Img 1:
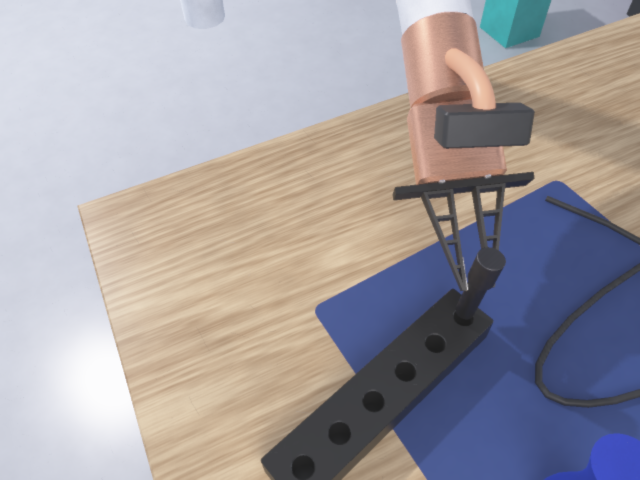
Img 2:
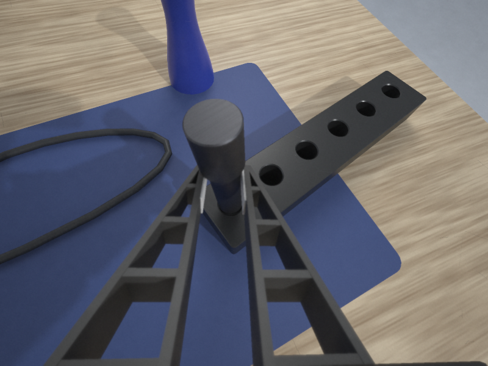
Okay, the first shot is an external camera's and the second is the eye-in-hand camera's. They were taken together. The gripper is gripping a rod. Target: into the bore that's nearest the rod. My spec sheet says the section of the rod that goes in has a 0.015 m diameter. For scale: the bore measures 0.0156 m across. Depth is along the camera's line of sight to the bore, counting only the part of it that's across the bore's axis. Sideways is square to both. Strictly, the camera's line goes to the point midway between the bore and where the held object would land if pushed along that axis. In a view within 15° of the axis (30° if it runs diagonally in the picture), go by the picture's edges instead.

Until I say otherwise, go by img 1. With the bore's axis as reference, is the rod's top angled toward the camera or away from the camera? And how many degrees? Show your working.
If it were straight, the rod would be seen about 32° from end-on
It's seen about 34° from end-on
Its top leans 34 - 32 = 2° away from the camera, so its bottom points toward the camera
Answer: 2° away
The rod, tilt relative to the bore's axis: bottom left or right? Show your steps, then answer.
Bottom at (464, 312)
50 mm back along its center line: (482, 277)
If it were straight, that would be at (476, 277)
The difference has a component of 4.8 px right
At about 1.45 px/mm, that's 4.8 / 1.45 = 3.3 mm
Its top leans asin(3.3 / 50) = 4° that way, so its bottom points left
Answer: Left
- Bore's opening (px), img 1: (463, 316)
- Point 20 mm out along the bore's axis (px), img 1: (468, 303)
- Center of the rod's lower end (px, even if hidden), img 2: (230, 202)
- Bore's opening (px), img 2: (230, 202)
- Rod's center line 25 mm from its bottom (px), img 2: (226, 184)
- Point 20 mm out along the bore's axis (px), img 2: (230, 190)
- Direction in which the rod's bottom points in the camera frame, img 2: [0.03, 0.45, 0.89]
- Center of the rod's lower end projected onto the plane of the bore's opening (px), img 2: (230, 205)
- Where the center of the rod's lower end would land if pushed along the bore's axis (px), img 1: (463, 315)
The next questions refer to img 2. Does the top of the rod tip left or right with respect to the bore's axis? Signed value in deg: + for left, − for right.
4
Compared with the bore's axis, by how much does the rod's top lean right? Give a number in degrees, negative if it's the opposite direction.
-4
